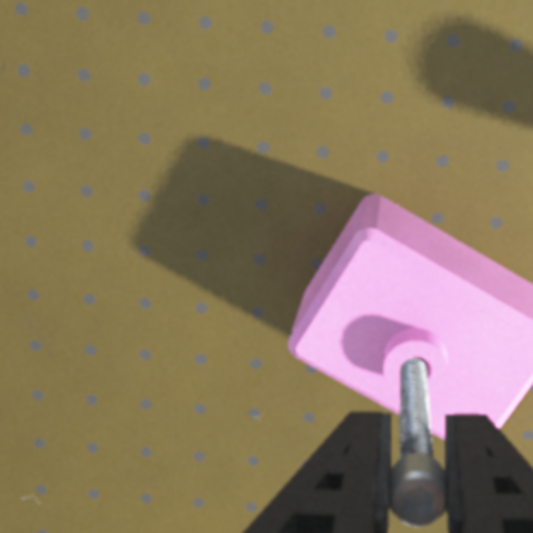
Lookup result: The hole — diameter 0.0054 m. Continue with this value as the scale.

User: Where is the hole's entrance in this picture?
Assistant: (416, 370)
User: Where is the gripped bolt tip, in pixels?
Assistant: (413, 369)
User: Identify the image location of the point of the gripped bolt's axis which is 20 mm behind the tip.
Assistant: (416, 445)
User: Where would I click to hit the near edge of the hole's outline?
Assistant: (415, 357)
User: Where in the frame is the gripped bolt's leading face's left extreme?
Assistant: (399, 369)
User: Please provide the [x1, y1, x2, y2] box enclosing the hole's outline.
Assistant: [402, 357, 429, 383]
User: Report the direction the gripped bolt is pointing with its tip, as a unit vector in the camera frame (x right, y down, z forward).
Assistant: [0.02, -0.12, 0.99]
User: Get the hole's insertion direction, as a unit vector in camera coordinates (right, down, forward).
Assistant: [0.03, -0.22, 0.98]
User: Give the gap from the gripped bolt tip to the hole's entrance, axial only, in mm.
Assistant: 30.4 mm
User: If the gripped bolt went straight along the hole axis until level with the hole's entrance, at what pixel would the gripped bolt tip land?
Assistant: (412, 281)
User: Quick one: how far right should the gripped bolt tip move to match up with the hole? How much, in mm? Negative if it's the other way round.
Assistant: 0.5
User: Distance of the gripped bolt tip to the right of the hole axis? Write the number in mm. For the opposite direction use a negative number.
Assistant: -0.5
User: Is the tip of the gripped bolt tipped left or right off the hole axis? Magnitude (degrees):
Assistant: left, 1°
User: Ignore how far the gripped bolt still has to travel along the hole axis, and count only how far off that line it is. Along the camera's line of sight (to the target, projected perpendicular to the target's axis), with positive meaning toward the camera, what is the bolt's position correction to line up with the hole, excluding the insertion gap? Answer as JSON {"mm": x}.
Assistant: {"mm": -18.4}
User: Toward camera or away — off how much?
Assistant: 18.4 mm toward the camera.
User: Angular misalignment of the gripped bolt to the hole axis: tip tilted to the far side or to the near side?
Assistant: far side
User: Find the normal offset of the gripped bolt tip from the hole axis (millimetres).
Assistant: 18.5 mm
